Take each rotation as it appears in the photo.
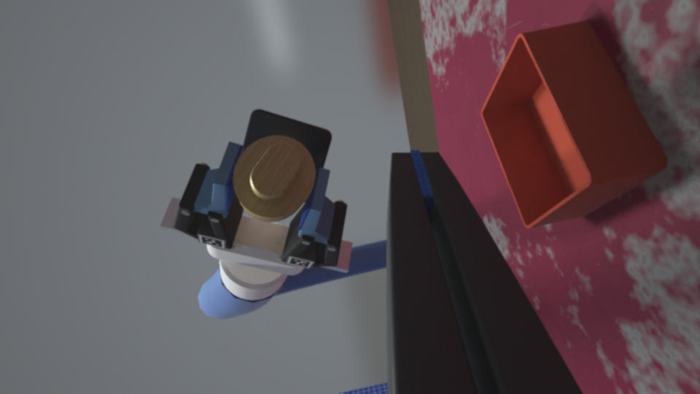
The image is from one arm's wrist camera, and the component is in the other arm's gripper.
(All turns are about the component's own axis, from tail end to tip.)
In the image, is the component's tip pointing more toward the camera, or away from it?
Toward

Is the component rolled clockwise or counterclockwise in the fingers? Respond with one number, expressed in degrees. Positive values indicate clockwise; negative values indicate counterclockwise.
20

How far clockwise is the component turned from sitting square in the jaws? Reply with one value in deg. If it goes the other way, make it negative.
20
